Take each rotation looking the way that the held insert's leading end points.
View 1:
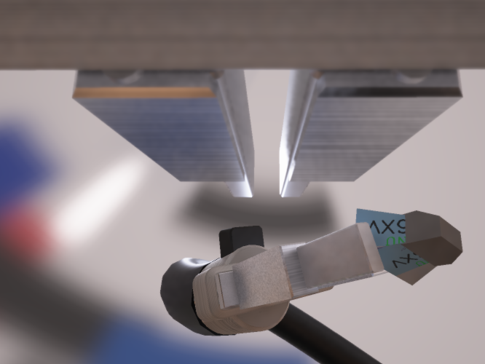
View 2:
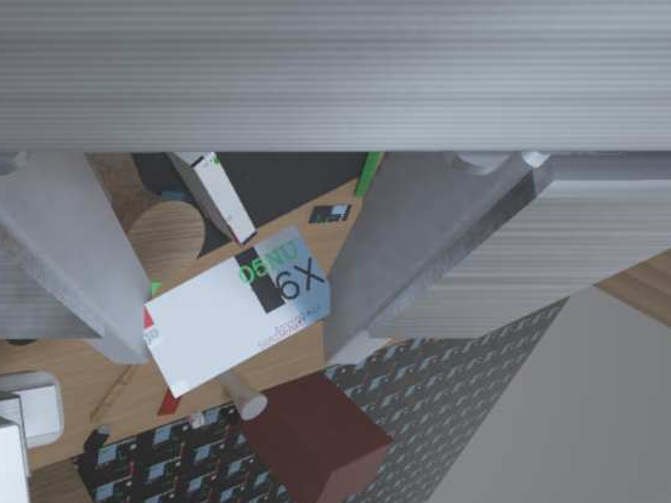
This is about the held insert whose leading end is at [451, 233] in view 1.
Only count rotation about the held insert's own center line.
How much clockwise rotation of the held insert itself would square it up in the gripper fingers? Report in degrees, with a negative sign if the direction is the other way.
29
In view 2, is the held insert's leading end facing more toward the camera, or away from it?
away
